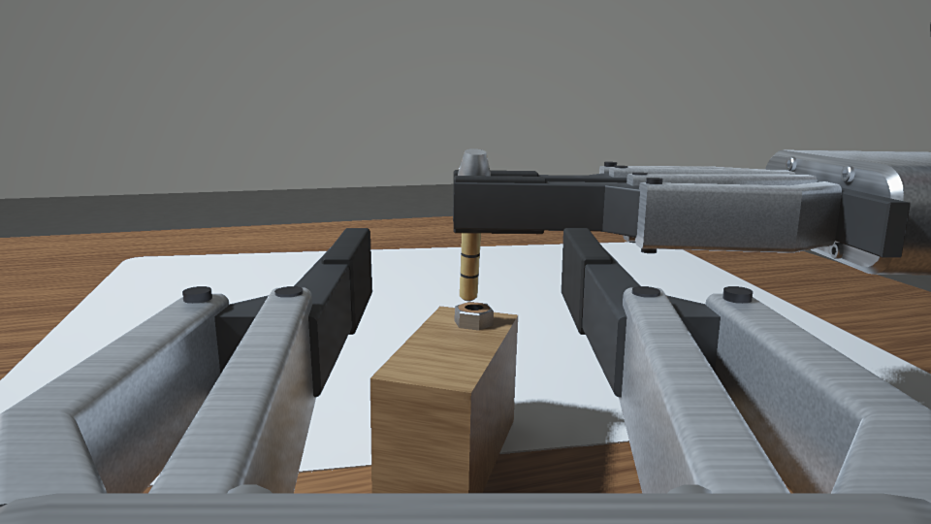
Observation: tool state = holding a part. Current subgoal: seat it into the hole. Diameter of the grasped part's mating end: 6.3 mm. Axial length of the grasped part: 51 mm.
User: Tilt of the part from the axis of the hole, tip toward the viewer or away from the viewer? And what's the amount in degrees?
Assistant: away, 9°
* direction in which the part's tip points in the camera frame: [-0.04, 0.91, 0.42]
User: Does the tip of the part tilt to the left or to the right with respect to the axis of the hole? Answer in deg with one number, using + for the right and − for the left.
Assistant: -1
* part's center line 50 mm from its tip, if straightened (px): (471, 150)
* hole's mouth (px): (474, 307)
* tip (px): (468, 298)
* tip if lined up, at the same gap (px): (474, 298)
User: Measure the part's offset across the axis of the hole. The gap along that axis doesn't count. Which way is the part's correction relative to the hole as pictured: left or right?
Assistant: Right
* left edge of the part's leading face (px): (461, 297)
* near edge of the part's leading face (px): (468, 301)
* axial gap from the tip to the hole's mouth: 3 mm
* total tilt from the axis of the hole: 9°
